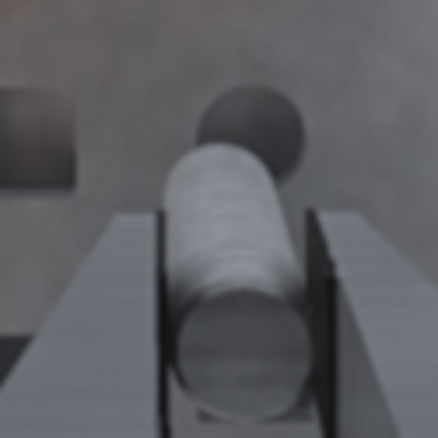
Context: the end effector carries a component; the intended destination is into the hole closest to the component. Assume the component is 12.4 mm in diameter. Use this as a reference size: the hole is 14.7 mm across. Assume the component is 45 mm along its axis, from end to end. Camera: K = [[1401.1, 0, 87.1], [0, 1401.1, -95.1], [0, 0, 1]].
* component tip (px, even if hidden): (219, 196)
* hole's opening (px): (251, 139)
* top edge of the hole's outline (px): (252, 85)
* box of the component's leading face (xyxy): [171, 149, 267, 242]
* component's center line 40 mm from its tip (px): (240, 330)
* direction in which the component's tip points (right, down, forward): [0.05, -0.08, 1.00]
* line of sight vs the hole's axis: 14 deg
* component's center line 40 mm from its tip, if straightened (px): (240, 328)
